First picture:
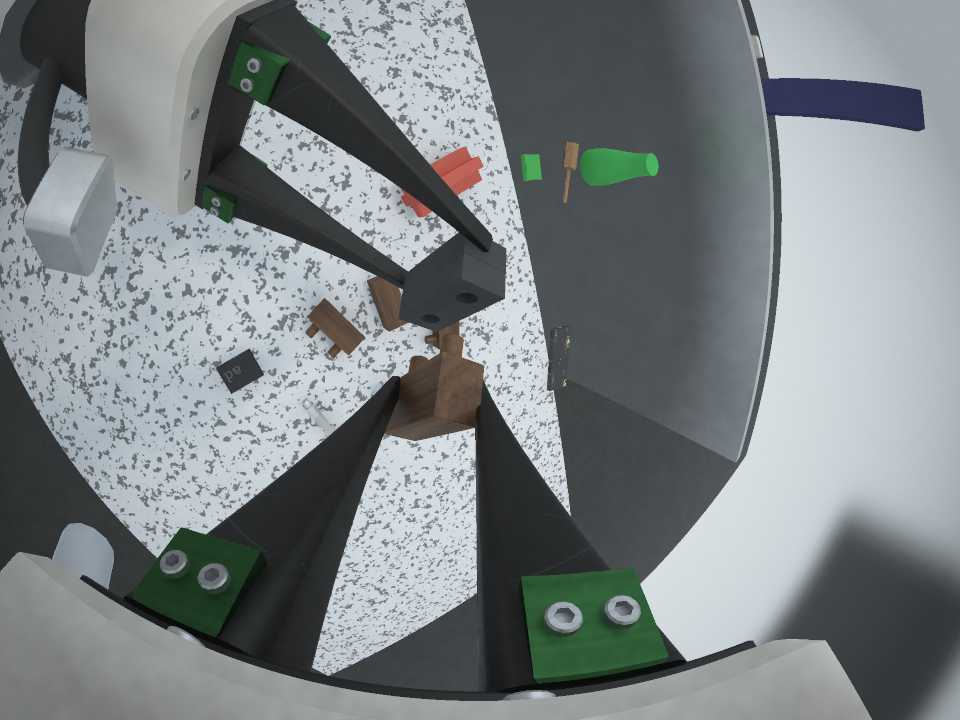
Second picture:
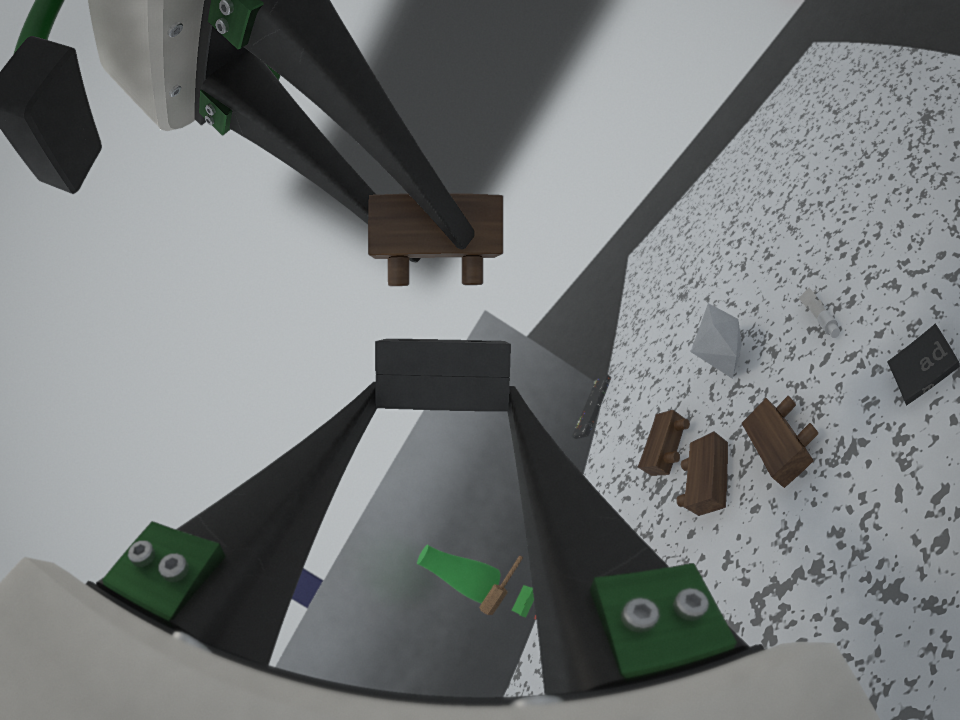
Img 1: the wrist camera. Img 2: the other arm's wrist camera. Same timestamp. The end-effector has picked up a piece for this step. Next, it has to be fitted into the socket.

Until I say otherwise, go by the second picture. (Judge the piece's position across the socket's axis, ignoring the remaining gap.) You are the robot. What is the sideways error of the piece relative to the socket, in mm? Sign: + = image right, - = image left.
-4 mm

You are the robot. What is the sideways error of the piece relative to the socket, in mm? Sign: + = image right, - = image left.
-4 mm

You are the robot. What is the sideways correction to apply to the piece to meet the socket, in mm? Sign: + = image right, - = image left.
+4 mm

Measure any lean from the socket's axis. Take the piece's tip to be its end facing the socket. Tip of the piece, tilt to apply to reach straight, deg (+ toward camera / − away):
5°

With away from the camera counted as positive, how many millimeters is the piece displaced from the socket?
-5 mm

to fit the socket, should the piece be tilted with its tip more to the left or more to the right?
left

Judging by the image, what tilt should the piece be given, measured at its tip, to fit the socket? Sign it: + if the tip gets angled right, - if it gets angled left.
-2°

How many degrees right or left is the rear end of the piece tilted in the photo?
2° left.
